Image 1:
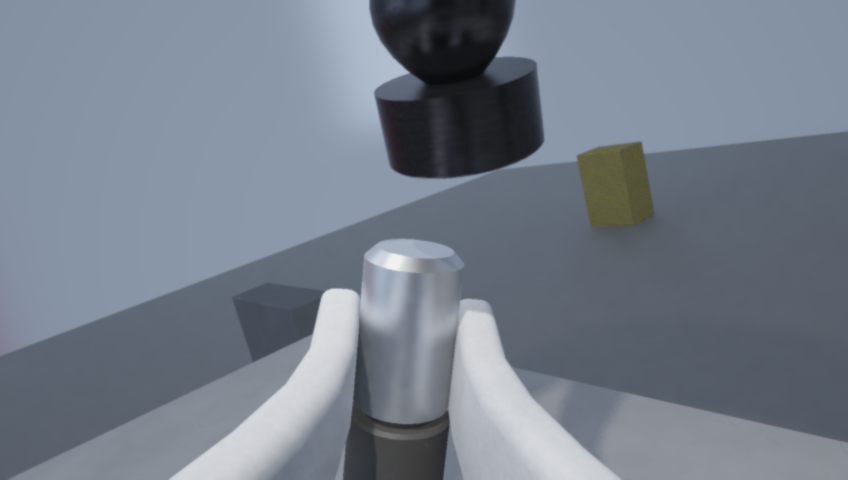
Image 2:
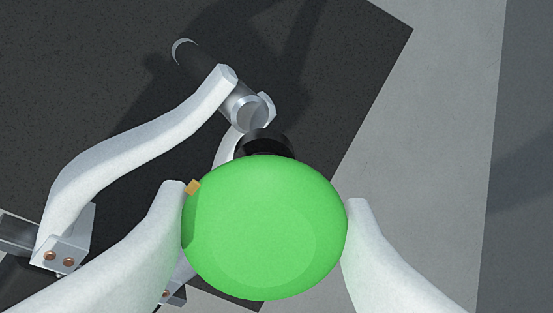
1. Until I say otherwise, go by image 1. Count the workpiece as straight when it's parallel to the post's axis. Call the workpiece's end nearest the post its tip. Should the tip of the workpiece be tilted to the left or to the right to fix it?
The tip should be tilted to the left.

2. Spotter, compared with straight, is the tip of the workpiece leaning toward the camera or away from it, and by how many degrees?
Away from the camera, 14°

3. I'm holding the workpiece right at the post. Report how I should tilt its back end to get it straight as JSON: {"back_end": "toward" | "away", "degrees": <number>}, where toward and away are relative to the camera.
{"back_end": "away", "degrees": 14}

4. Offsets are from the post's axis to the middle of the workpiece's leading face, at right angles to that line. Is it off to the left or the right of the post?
right

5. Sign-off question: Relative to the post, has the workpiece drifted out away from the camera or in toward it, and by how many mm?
In toward the camera, 7.4 mm
